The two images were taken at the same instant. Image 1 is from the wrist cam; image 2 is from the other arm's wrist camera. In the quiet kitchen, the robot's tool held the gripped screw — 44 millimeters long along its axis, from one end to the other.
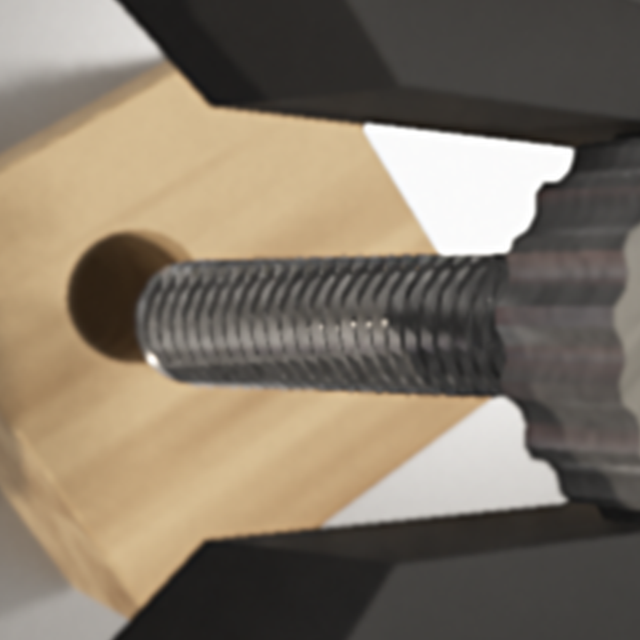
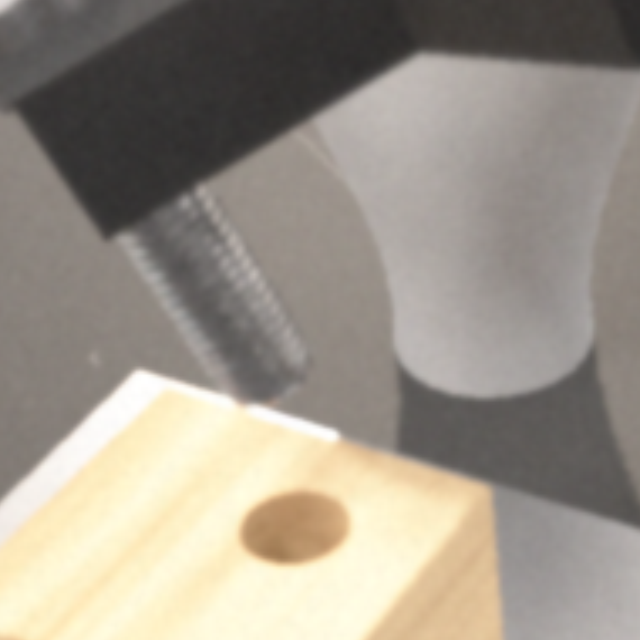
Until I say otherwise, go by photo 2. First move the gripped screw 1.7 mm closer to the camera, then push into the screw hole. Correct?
Not yet. Tilt the gripped screw's back end 18° right and 6° farther from the camera, pivoting on its leading end. Then make that move, and guide it straight in.
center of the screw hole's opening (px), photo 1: x=137, y=296
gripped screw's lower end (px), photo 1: x=190, y=322
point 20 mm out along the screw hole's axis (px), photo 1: x=221, y=294
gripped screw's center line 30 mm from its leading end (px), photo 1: x=535, y=325
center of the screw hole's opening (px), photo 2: x=295, y=527
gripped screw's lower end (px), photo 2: x=269, y=373
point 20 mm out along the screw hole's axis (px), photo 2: x=265, y=329
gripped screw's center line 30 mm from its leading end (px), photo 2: x=88, y=94
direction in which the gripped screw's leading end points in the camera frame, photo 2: [0.35, 0.62, 0.70]
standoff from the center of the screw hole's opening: 14.6 mm
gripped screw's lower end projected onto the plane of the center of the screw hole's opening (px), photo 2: x=290, y=514
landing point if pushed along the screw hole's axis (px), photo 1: x=132, y=321

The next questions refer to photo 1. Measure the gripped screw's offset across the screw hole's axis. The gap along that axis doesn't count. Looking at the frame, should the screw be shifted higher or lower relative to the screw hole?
Higher
